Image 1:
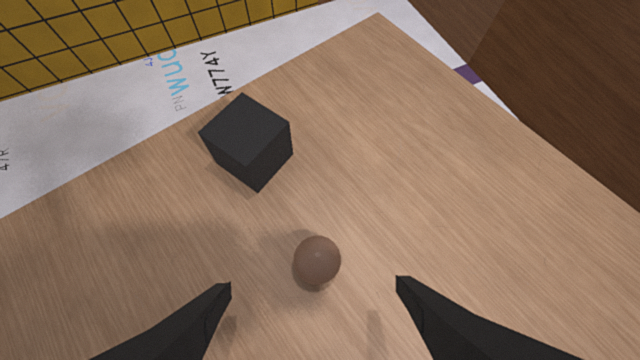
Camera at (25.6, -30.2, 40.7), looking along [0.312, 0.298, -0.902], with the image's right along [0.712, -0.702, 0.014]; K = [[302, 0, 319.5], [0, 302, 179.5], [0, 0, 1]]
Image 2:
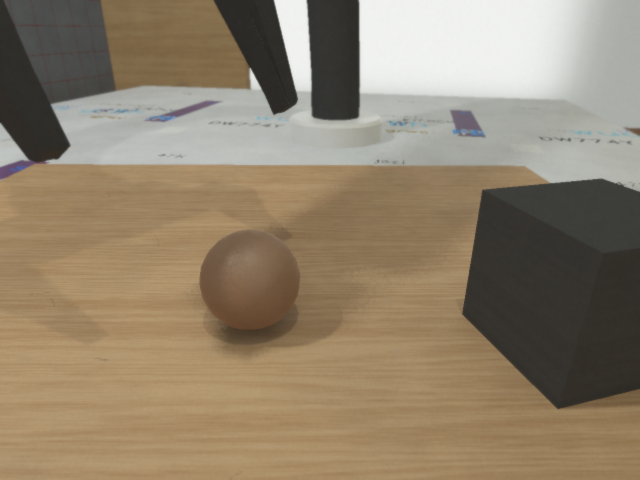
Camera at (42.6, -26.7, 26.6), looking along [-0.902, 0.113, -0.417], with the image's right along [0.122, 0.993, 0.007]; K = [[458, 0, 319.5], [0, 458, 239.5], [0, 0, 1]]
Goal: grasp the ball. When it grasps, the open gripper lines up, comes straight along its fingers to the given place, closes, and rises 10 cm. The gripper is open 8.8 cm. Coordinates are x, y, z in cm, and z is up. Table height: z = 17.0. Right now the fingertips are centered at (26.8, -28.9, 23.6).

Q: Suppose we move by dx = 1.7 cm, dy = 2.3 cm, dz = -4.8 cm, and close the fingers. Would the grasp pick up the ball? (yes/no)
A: yes
